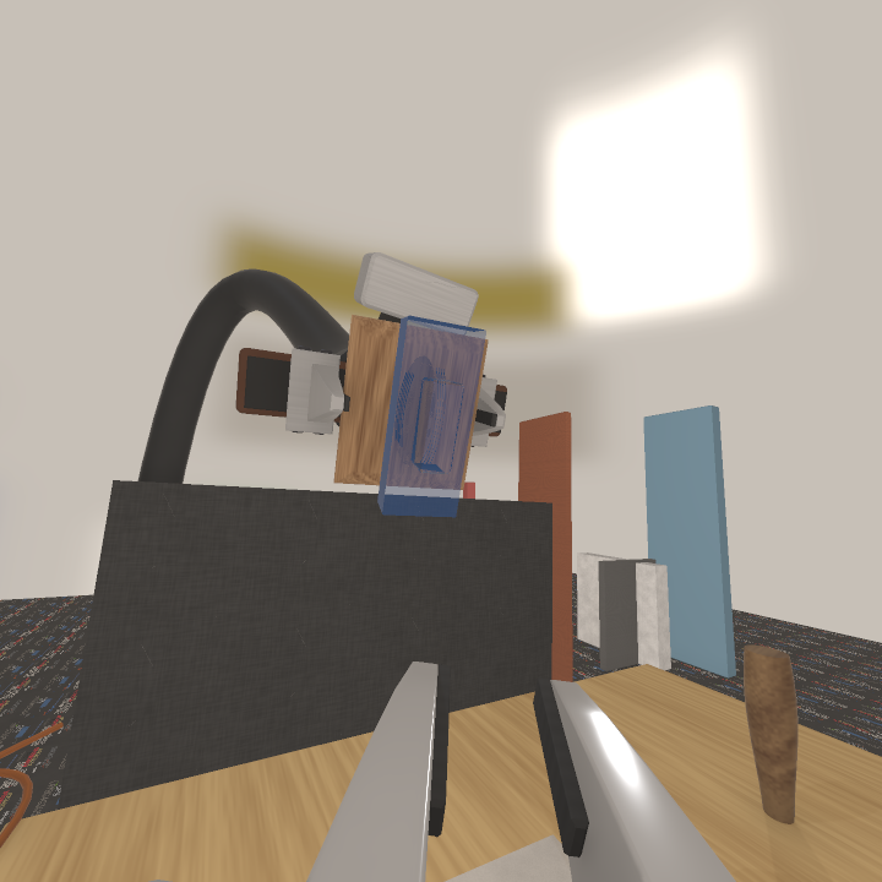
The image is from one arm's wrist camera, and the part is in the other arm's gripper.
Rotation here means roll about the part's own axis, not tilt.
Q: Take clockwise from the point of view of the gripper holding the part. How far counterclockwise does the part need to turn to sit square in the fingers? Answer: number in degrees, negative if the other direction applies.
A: 0
